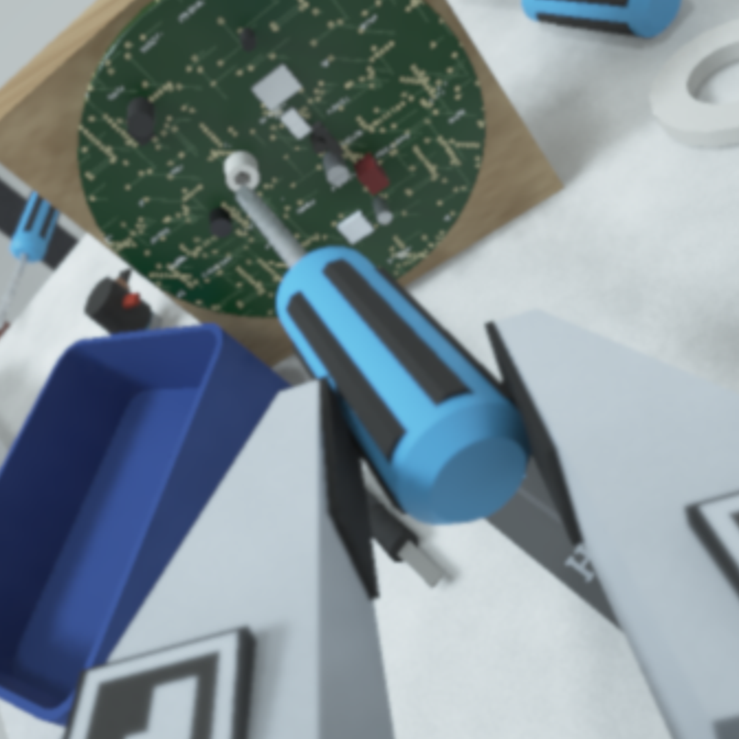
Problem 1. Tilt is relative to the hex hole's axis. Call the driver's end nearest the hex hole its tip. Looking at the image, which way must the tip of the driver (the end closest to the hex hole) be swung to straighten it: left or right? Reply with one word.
right

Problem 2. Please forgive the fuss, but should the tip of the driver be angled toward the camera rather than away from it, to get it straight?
Yes

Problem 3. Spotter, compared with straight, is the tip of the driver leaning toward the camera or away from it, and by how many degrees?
Away from the camera, 13°

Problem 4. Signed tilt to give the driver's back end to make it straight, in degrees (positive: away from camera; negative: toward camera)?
+13°

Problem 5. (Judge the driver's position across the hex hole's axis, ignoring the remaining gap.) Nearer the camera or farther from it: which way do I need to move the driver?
Farther from it.
